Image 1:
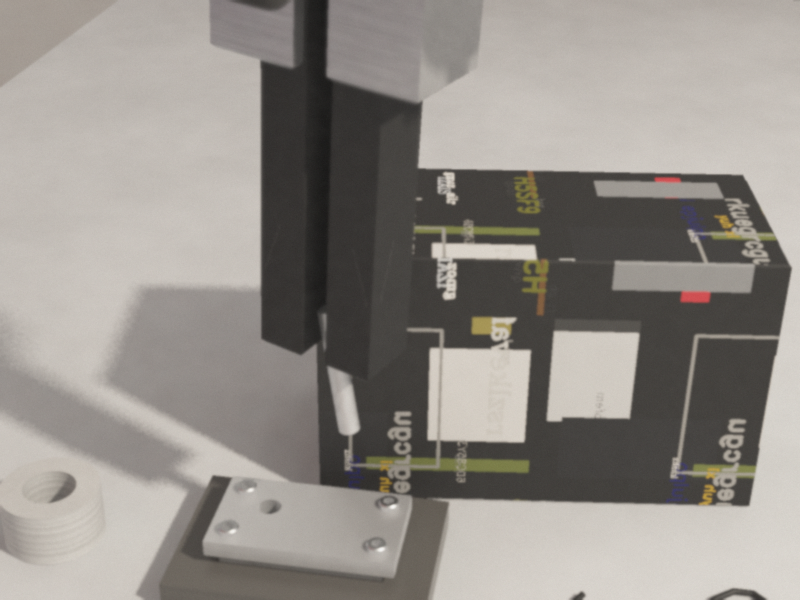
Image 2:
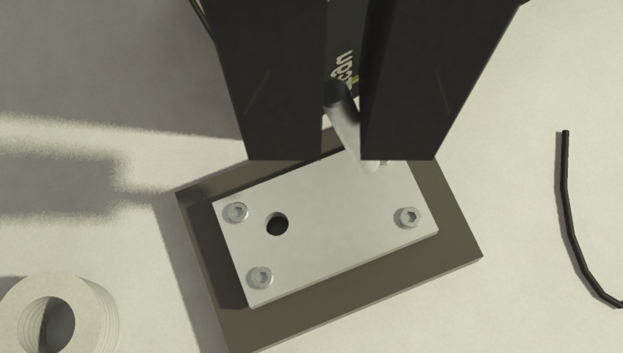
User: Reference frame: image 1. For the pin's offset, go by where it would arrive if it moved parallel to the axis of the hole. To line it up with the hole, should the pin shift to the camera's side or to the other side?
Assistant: the other side

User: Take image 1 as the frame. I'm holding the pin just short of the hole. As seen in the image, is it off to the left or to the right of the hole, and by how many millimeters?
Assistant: To the right, 21.9 mm

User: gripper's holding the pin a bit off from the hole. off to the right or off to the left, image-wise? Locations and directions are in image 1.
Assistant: to the right

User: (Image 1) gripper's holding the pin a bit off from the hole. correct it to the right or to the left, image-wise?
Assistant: to the left

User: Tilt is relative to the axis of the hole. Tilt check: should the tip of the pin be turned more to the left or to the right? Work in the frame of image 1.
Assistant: left

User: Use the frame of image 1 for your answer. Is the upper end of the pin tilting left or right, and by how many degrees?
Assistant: Left, 8.2 degrees

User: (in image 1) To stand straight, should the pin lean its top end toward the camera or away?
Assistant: toward

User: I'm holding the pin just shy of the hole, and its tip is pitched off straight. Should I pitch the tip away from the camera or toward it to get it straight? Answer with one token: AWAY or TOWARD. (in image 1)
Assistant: AWAY
